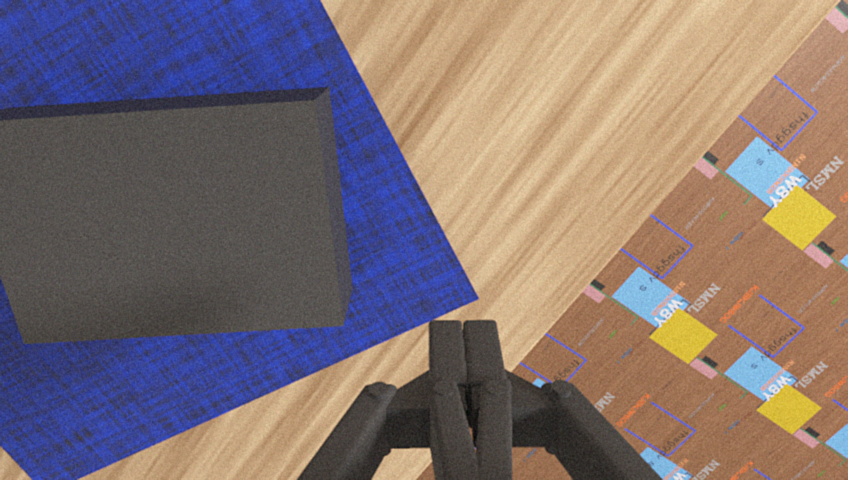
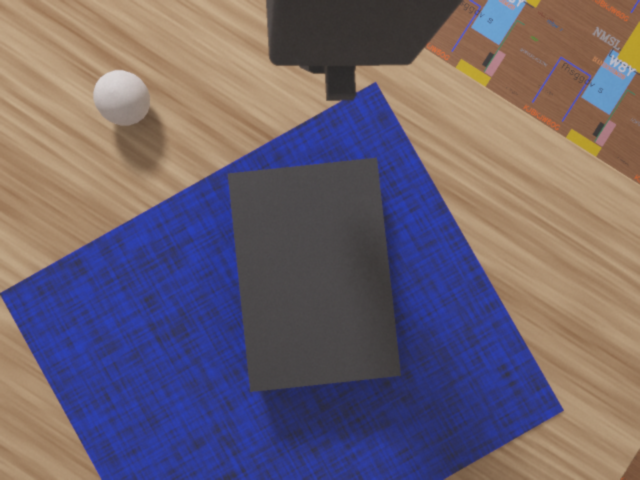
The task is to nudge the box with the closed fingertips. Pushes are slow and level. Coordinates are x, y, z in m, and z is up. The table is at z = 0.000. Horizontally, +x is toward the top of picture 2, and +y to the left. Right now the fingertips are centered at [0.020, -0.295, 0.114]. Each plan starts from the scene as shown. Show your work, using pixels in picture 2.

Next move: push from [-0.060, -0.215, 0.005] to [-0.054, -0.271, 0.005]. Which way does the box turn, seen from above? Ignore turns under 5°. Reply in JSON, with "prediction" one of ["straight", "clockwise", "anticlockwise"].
Center of mass: [314, 272]
Path: [195, 222] to [277, 213]
Looking along the push, its line passes 0.042 m left of the center of mass.
Pushing on the left turns it clockwise.
Answer: {"prediction": "clockwise"}

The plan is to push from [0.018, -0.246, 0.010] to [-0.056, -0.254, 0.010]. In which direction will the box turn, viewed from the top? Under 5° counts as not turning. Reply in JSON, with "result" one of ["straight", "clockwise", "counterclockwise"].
Center of mass: [314, 272]
Path: [240, 106] to [251, 214]
Looking along the push, its line passes 0.038 m right of the center of mass.
Pushing on the right turns it counterclockwise.
Answer: {"result": "counterclockwise"}
